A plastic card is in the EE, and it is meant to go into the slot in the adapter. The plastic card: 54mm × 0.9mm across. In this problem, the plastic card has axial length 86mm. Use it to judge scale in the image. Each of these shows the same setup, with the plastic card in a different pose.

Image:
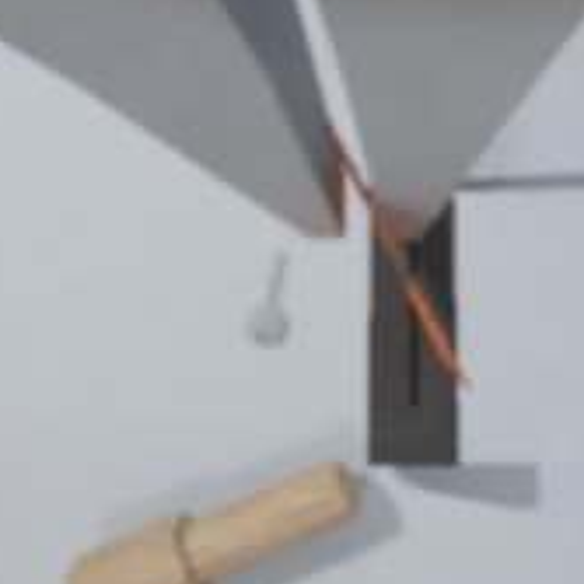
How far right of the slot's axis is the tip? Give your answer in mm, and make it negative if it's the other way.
0.2
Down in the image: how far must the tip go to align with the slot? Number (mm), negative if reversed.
-0.1
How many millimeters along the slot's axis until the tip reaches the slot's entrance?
Unclear when looking along the axis: about 0 to 20 mm. A look from the side would help.

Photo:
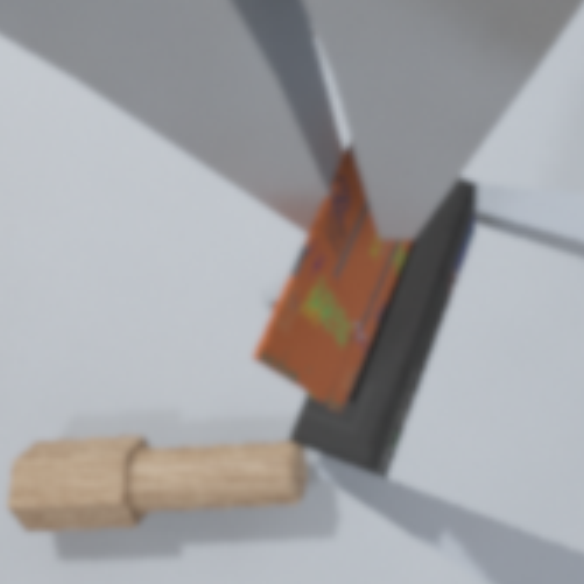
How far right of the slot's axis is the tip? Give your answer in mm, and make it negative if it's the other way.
-1.1
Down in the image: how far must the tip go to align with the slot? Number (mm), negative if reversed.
-3.2
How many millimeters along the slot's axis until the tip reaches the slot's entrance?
Unclear when looking along the axis: about 3 to 23 mm. A look from the side would help.

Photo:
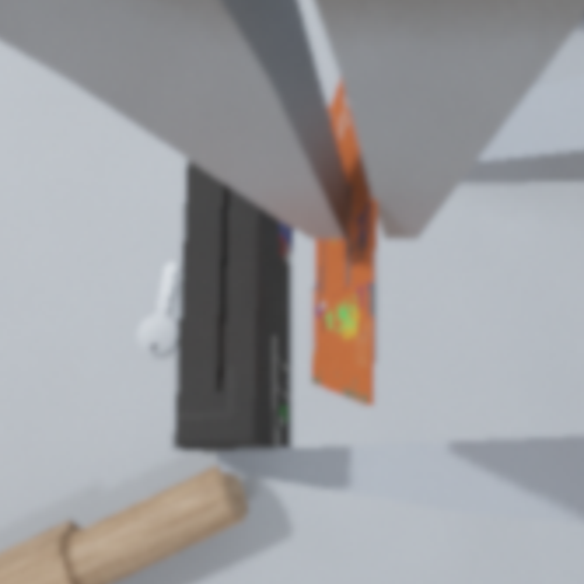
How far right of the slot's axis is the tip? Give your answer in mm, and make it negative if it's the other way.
24.3
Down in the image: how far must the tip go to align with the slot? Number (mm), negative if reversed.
0.3
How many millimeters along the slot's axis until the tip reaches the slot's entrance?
Unclear from this far: about 9 to 30 mm. A closer look would settle it.

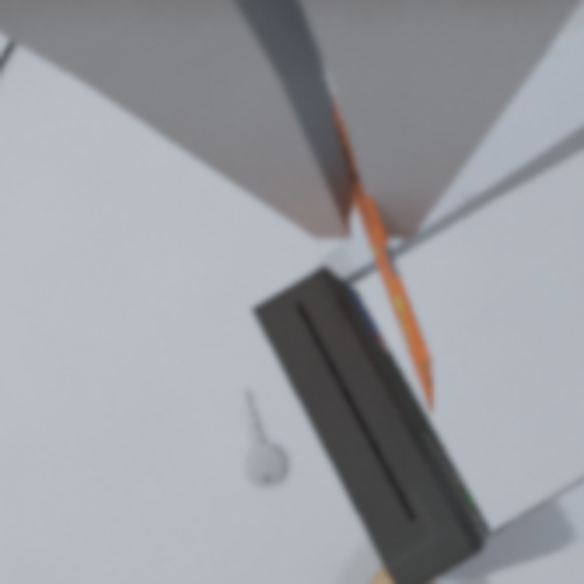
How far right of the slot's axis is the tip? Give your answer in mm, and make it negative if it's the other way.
8.6
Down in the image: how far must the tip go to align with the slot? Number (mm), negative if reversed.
24.1
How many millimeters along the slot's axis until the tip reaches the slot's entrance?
Unclear when looking along the axis: about 0 to 19 mm. A look from the side would help.

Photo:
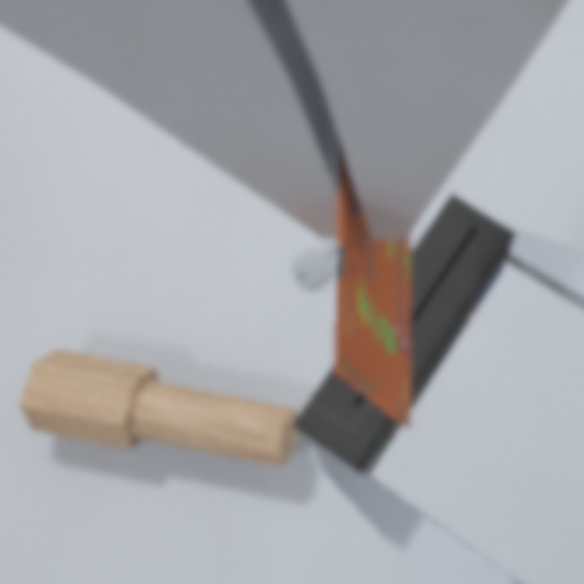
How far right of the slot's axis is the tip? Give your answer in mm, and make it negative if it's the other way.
-1.5
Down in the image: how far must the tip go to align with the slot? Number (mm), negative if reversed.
-2.6
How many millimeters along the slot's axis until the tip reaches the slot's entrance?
Unclear when looking along the axis: about 20 to 42 mm. A look from the side would help.

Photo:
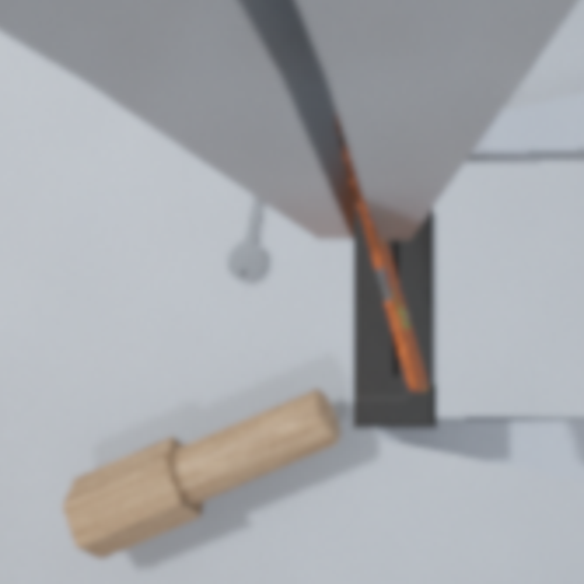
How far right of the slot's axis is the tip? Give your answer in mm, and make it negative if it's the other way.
0.2
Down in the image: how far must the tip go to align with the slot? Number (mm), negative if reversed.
-3.6
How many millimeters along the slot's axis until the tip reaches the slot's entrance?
Unclear when looking along the axis: about 12 to 34 mm. A look from the side would help.

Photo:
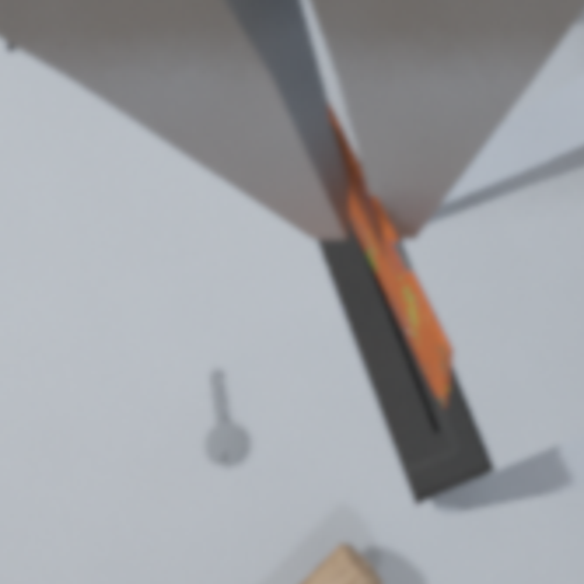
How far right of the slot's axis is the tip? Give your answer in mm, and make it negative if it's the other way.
-0.8
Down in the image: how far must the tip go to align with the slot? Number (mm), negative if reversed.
2.3
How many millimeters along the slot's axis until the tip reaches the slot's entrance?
Unclear when looking along the axis: about 15 to 37 mm. A look from the side would help.

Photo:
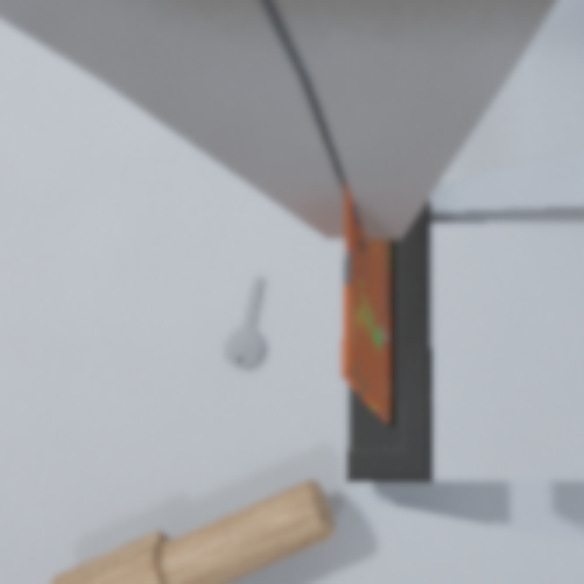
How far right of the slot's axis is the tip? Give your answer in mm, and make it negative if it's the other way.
0.0
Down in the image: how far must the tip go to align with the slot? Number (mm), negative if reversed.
0.0
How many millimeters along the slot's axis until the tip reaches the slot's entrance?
Unclear when looking along the axis: about 13 to 35 mm. A look from the side would help.
